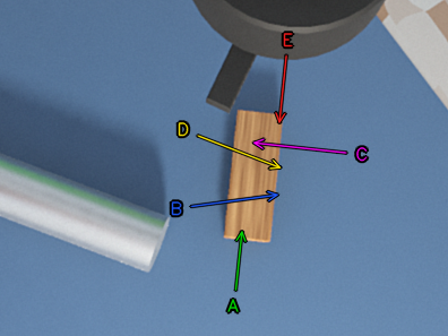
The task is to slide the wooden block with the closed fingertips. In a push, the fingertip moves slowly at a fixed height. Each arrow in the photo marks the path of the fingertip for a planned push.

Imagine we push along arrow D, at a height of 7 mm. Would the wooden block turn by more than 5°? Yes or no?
Yes
